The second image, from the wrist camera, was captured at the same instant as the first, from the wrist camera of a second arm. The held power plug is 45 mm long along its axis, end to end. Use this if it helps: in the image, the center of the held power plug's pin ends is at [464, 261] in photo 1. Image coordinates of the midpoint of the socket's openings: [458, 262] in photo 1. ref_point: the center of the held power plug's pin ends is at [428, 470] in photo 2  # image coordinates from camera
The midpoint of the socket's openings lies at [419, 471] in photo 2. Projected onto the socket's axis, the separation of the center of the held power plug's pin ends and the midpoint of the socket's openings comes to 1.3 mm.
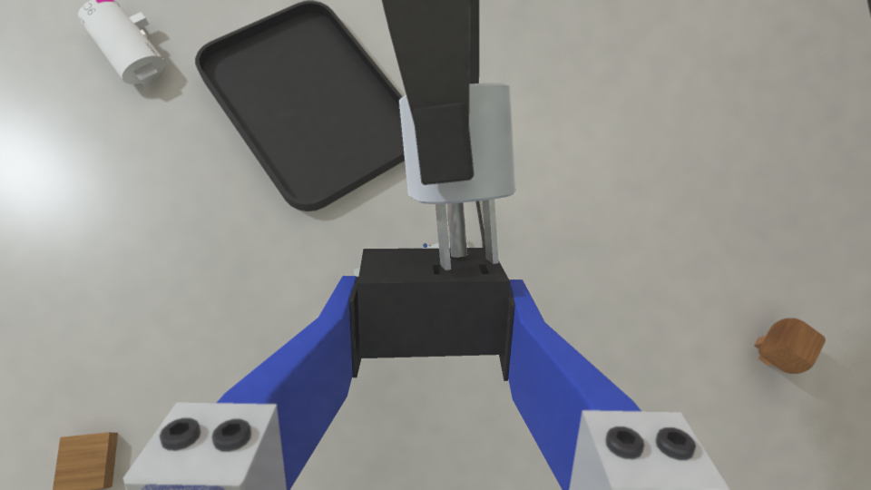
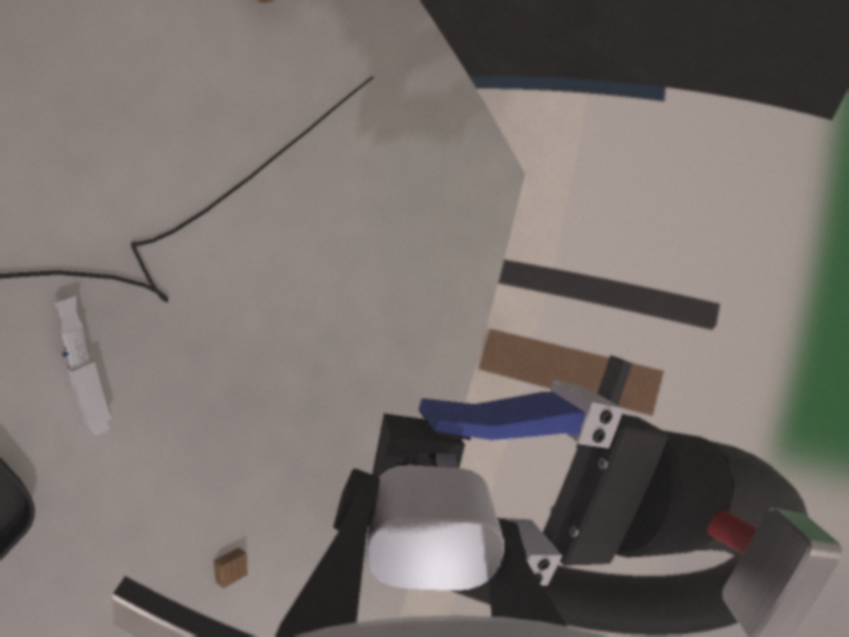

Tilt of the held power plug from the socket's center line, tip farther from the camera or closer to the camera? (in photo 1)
Closer
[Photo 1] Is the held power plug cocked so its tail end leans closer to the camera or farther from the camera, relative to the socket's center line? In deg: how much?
Farther, 7°
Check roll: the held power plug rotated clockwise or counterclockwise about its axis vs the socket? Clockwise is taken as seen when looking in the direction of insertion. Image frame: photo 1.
Counterclockwise
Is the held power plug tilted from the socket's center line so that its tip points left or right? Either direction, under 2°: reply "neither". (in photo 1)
Right
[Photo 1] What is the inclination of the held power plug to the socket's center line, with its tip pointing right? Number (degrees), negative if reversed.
6
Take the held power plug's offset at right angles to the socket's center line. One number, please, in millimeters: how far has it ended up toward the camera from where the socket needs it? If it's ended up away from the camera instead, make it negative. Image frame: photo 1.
+2.2 mm
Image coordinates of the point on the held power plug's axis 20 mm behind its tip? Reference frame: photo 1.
[458, 188]
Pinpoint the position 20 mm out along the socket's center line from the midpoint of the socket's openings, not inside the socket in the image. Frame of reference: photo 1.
[460, 192]
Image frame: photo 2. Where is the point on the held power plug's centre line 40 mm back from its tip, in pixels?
[434, 546]
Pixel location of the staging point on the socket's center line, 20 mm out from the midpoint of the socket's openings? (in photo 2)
[431, 501]
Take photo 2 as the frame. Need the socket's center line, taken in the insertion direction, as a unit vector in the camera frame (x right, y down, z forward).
[-0.18, -0.17, 0.97]
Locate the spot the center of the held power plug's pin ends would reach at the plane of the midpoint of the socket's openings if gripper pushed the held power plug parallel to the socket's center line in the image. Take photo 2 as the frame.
[427, 468]
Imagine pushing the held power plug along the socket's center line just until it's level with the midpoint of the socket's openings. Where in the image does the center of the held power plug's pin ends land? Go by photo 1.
[464, 265]
